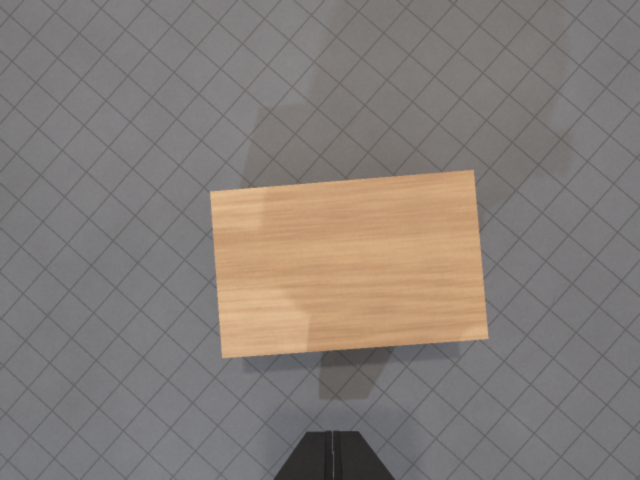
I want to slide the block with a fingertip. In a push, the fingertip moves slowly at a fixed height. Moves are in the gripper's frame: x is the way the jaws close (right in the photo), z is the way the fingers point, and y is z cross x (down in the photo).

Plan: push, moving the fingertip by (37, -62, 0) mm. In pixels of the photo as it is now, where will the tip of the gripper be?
(433, 263)

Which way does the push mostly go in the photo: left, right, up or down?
up

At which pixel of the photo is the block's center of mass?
(345, 262)

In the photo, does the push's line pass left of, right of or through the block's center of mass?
Right of it

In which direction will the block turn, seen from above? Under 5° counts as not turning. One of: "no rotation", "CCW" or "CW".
CCW
